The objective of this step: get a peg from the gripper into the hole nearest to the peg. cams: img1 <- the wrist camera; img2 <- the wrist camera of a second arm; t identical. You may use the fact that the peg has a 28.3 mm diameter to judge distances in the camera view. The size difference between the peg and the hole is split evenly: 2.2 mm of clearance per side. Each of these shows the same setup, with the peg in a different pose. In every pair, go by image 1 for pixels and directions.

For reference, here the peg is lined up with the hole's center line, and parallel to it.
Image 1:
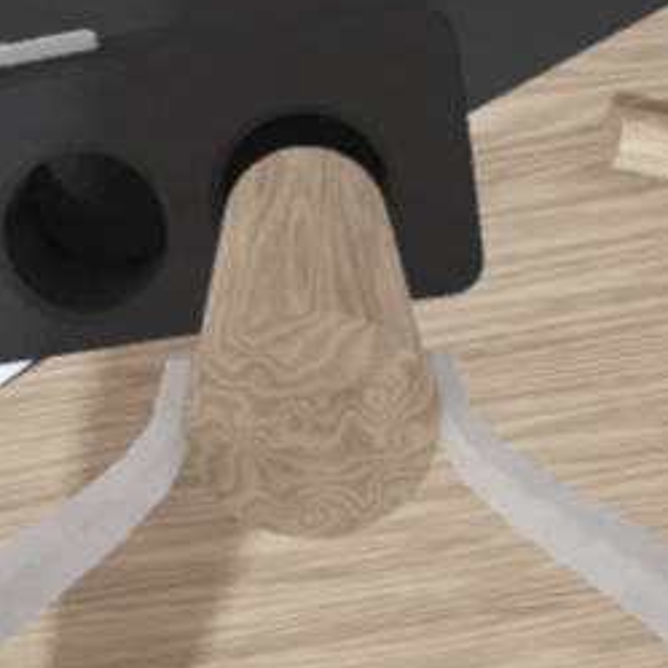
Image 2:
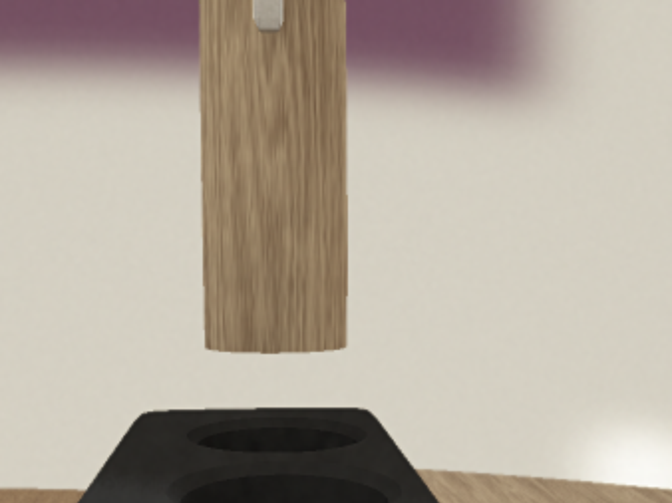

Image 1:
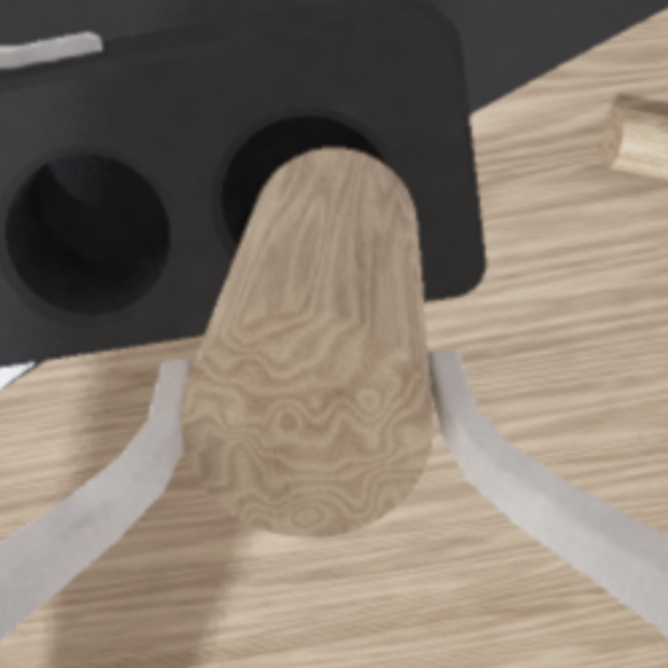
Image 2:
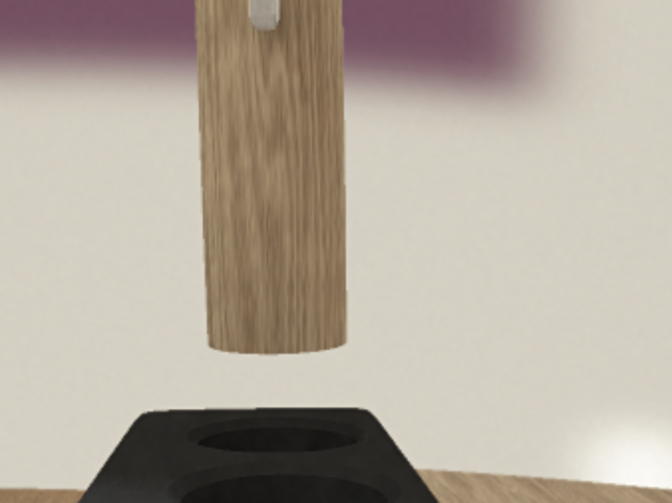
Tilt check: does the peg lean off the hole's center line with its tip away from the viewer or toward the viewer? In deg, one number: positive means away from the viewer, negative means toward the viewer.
+1
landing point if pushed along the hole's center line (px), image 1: [332, 200]
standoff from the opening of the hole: 18.2 mm

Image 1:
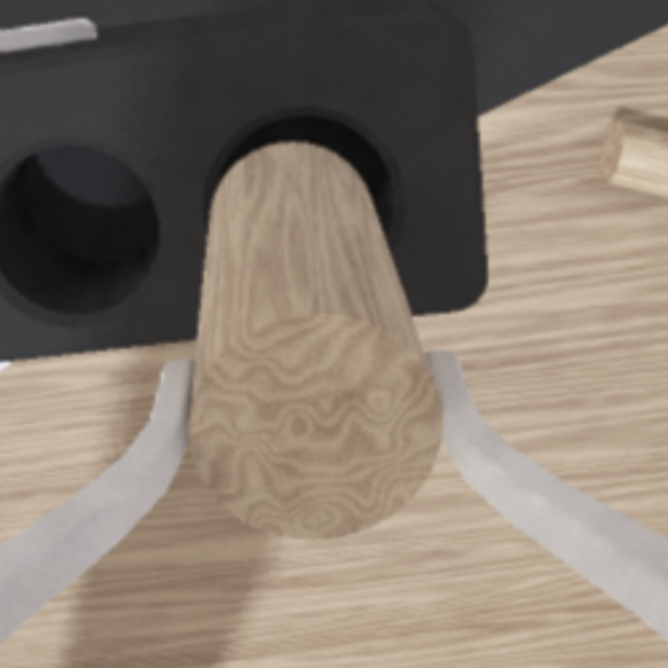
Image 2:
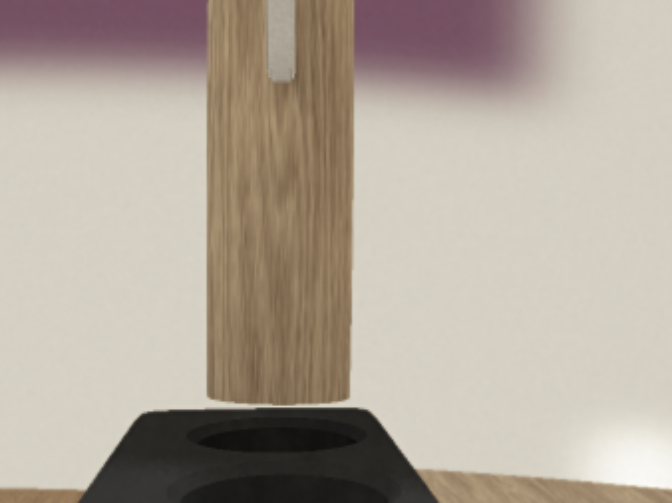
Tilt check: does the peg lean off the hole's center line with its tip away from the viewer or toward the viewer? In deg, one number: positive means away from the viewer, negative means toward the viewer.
-1
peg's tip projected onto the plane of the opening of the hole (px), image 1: [292, 209]
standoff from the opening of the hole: 8.1 mm

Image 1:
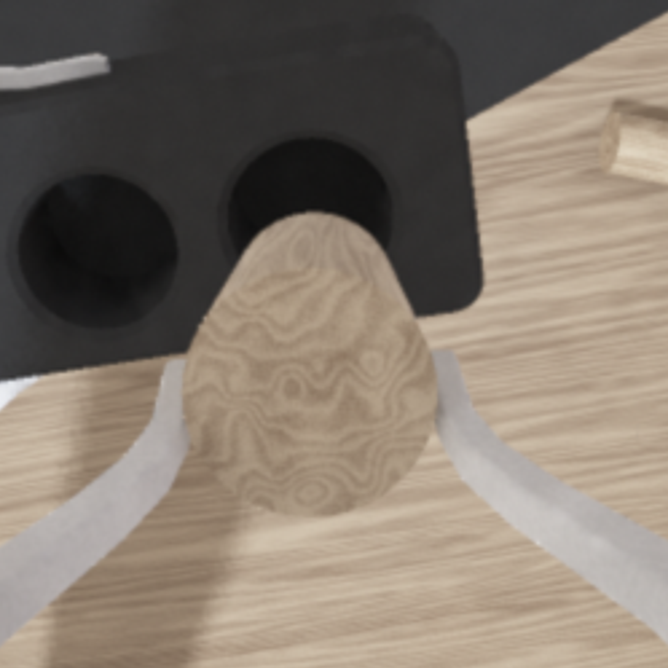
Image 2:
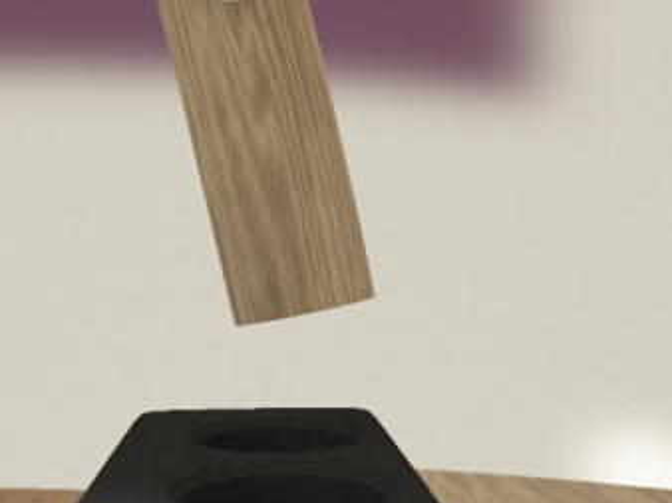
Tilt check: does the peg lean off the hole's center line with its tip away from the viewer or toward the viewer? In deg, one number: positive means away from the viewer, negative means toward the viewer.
+12
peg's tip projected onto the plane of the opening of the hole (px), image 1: [312, 249]
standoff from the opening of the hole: 25.1 mm
